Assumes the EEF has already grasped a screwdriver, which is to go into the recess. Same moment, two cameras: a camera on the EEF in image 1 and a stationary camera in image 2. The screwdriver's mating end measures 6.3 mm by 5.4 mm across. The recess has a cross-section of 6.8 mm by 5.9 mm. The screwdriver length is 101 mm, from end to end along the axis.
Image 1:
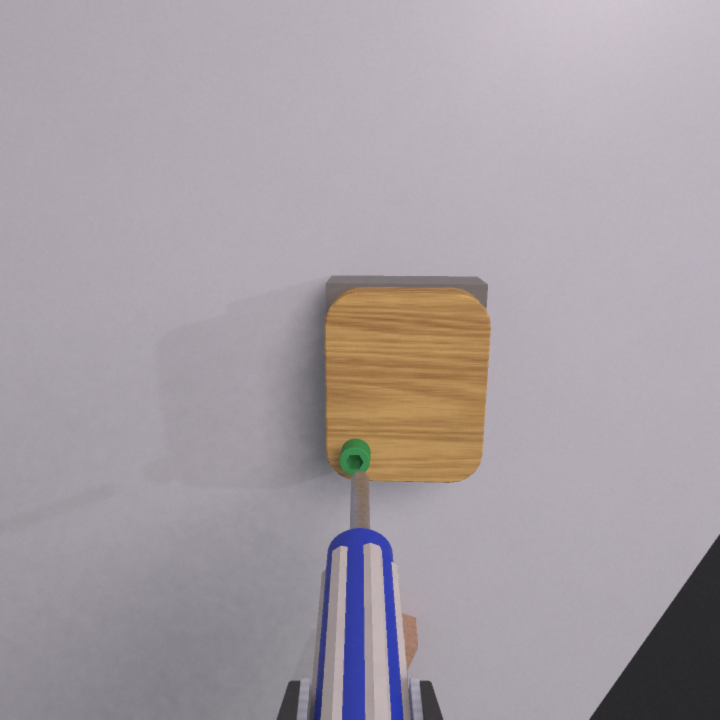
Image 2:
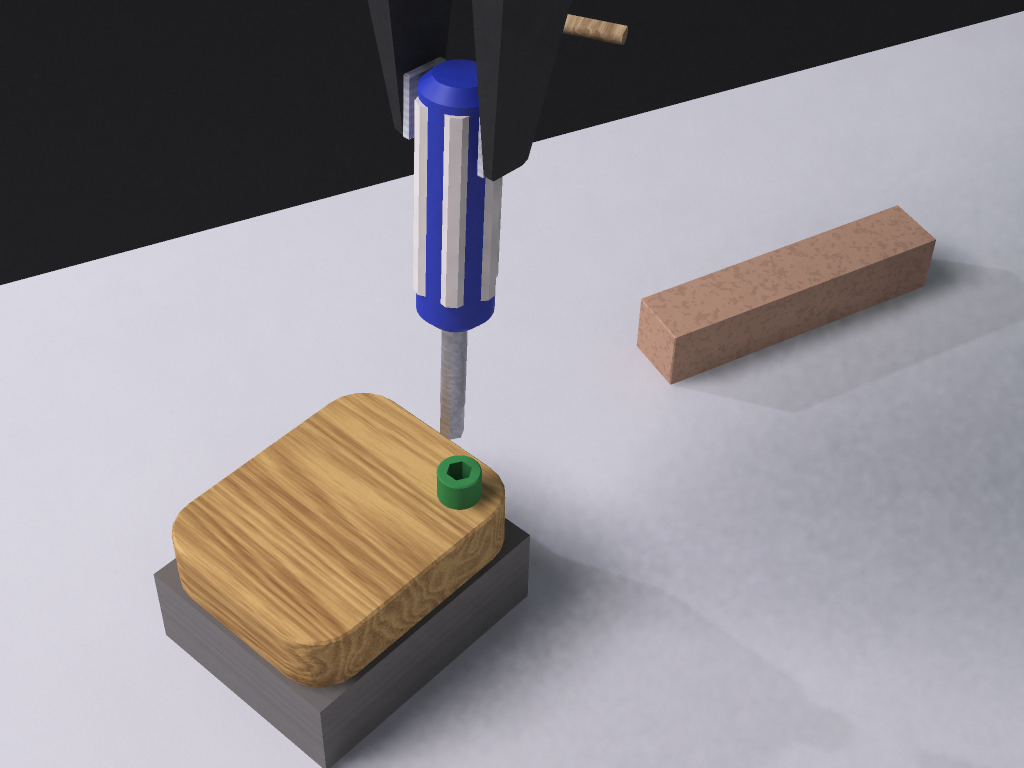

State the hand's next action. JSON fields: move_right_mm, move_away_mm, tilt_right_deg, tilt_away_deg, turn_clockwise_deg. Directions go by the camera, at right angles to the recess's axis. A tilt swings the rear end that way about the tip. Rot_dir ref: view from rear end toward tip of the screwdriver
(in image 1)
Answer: {"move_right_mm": -2.6, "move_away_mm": 0.2, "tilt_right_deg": -3, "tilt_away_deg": -5, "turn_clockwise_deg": 0}
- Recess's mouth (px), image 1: (354, 462)
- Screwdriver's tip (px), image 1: (360, 477)
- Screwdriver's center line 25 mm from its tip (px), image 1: (360, 522)
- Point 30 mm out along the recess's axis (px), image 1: (349, 503)
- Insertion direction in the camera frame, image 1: [0.05, -0.27, 0.96]
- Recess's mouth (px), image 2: (459, 470)
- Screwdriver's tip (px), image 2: (451, 432)
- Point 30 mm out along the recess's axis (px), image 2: (458, 387)
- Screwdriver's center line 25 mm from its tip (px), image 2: (453, 354)
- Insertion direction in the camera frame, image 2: [-0.02, 0.71, 0.70]
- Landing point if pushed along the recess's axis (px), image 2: (452, 465)
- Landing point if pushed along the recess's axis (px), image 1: (361, 462)
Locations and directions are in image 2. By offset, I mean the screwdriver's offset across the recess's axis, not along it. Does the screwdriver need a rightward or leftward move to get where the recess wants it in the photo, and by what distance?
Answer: Rightward, 2 mm
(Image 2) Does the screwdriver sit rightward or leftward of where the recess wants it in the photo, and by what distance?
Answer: Leftward, 2 mm
